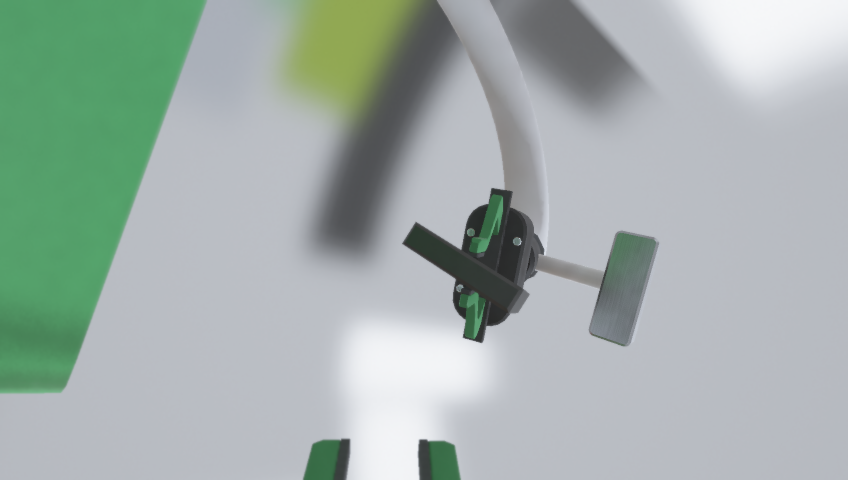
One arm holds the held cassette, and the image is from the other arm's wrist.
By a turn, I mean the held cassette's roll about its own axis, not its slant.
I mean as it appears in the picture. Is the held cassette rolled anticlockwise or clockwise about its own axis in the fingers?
clockwise
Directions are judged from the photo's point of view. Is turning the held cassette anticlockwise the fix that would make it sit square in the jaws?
yes
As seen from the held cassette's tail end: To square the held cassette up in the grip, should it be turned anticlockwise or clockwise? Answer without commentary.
clockwise
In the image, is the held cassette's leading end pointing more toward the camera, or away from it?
toward
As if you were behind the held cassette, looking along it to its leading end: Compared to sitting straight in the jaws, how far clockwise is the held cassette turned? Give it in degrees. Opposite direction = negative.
-19.7
